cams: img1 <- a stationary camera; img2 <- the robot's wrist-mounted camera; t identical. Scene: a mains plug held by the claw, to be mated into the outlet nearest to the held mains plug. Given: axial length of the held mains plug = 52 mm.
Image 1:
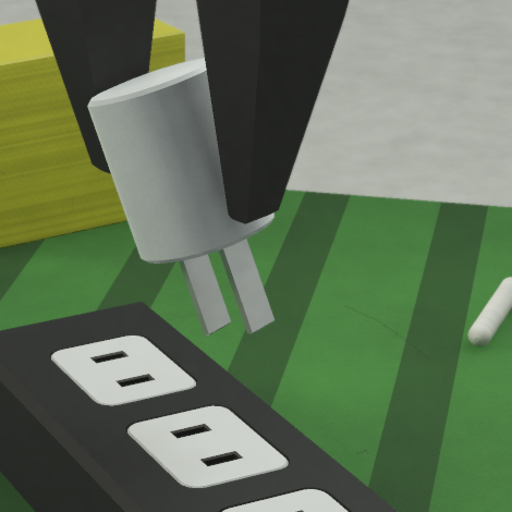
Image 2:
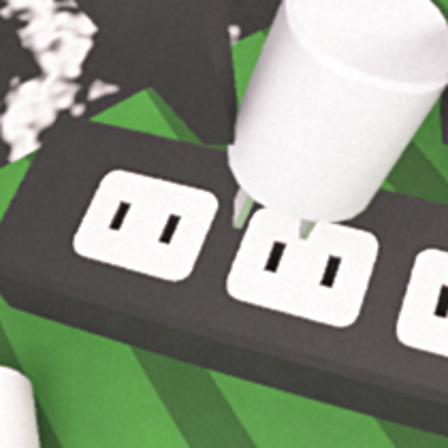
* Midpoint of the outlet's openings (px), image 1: (206, 444)
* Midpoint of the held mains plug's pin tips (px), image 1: (239, 329)
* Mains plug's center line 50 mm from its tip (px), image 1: (155, 88)
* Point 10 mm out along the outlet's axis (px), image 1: (206, 399)
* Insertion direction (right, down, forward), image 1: [0.04, 0.95, 0.31]
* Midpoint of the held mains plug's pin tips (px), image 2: (270, 221)
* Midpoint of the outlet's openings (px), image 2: (302, 263)
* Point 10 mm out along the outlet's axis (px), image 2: (300, 241)
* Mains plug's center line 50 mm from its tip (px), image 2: (370, 29)
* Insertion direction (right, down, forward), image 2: [0.03, 0.44, 0.90]
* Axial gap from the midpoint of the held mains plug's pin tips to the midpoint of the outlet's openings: 25.7 mm
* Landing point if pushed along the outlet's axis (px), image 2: (279, 281)
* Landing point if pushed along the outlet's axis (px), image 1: (238, 446)
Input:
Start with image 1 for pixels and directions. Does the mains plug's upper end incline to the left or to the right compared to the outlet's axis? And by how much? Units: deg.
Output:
Left, 19°
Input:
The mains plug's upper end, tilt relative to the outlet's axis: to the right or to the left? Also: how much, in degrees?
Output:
Left, 19°
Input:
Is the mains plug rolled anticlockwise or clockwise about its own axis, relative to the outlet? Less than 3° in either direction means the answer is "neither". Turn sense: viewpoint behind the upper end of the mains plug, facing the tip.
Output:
Anticlockwise
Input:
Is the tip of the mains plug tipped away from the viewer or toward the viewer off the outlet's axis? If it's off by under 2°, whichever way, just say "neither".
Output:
Toward
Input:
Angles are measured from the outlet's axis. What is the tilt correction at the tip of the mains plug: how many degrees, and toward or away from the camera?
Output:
11° away from the camera
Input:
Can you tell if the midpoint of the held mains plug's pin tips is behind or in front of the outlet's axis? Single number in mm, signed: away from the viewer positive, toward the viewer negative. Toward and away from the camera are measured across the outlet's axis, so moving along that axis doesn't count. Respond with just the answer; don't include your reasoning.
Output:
-0.5
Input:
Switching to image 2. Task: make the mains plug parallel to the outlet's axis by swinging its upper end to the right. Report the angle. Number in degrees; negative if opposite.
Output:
-21
